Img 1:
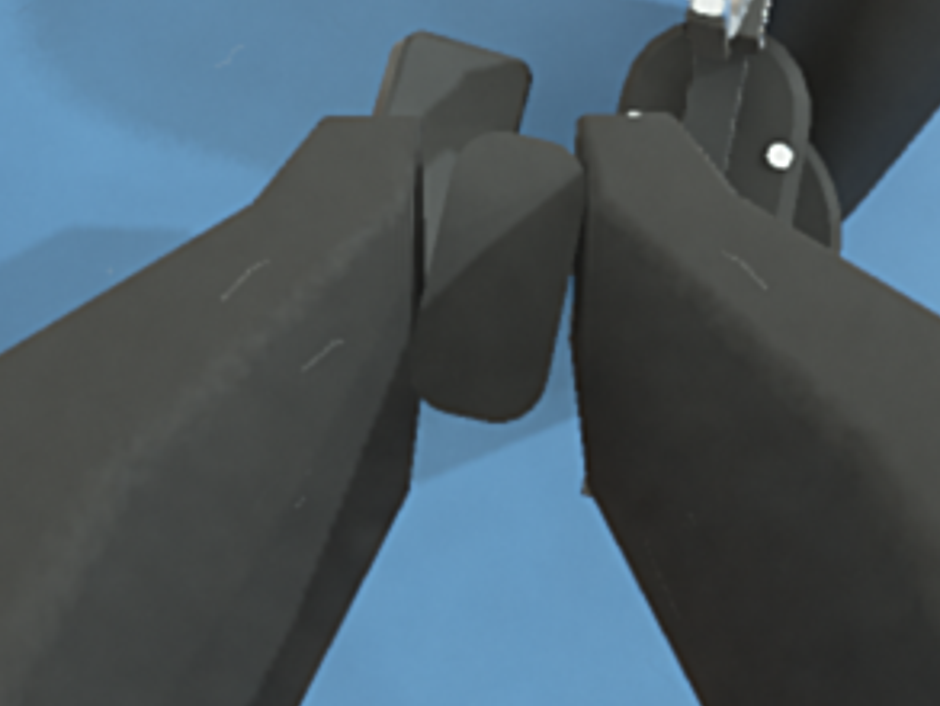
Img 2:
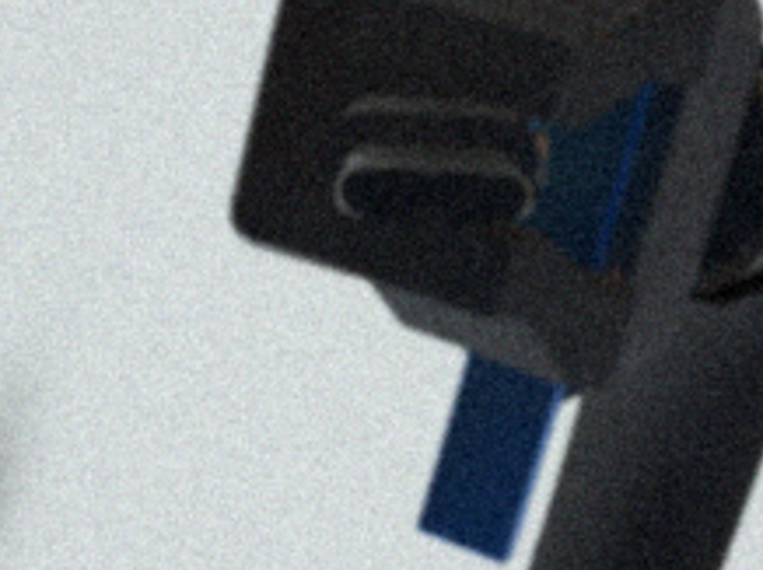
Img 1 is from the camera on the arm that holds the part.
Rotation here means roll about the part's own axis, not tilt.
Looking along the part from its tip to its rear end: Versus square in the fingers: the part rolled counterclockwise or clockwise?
Counterclockwise

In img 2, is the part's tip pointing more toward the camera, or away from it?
Toward

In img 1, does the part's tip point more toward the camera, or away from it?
Away

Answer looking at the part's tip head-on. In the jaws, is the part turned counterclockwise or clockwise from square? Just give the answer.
Counterclockwise
